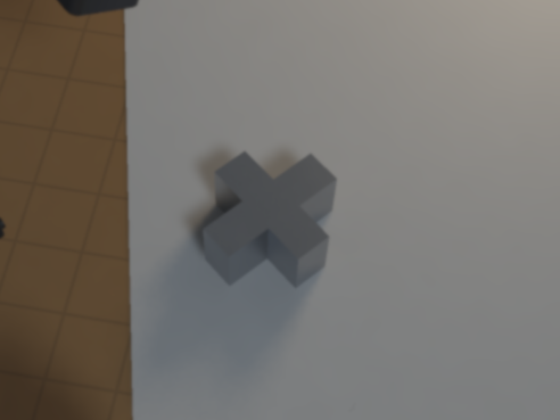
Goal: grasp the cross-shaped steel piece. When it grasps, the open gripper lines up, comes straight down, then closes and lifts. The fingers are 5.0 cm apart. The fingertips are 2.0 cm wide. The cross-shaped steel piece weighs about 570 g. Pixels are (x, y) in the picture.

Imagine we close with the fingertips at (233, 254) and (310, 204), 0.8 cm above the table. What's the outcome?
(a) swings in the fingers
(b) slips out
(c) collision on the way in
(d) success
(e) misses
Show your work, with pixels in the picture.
Way in: a finger hits the cross-shaped steel piece at (312, 159).
Answer: c
